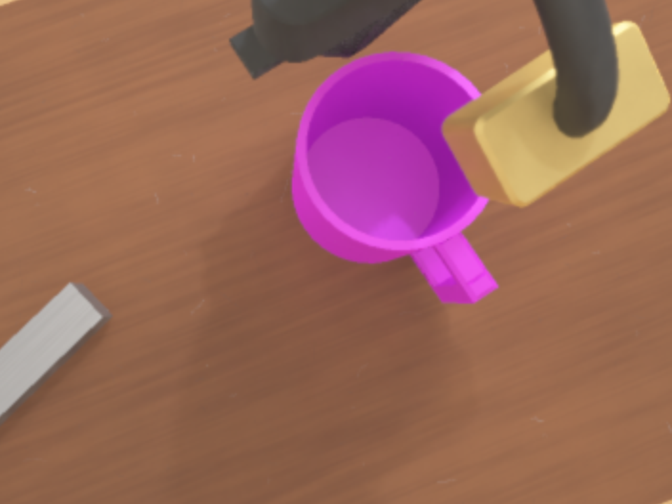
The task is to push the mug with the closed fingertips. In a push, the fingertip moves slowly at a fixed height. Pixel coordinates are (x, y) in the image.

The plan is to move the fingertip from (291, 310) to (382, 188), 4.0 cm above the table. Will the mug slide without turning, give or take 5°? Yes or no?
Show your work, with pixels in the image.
In the image, it goes mostly up.
The center of mass is at (385, 184).
The push's line passes through the center of mass.
Pushing up, through the center of mass, slides it with almost no turn.
Answer: Yes
